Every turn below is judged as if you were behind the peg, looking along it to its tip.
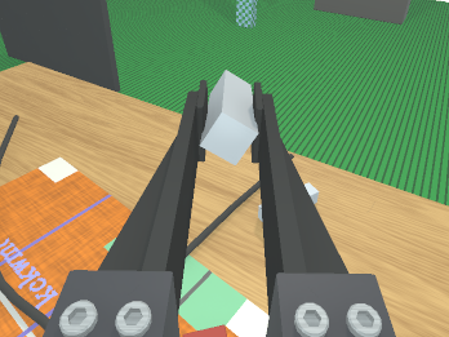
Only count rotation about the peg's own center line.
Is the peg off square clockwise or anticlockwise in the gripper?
Clockwise
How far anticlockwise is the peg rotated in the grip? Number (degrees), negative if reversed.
-30
